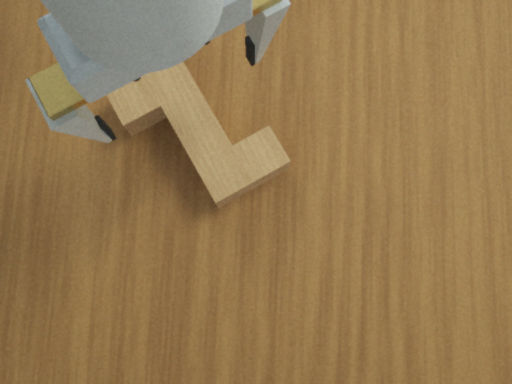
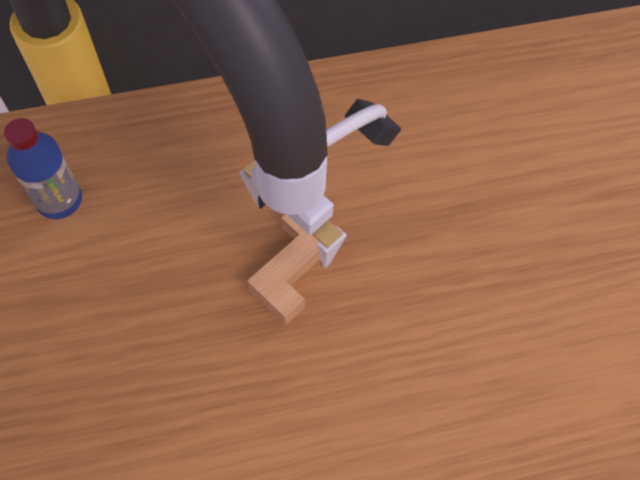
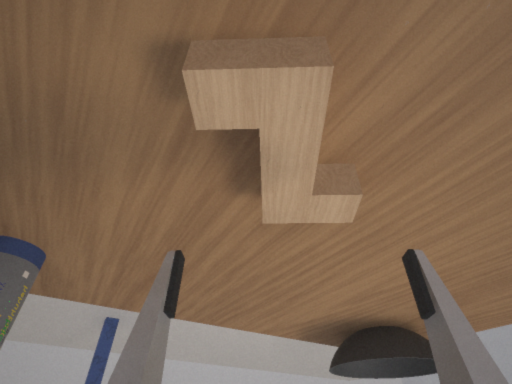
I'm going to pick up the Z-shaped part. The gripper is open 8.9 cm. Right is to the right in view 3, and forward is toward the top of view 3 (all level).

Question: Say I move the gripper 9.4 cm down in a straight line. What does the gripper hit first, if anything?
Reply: The table
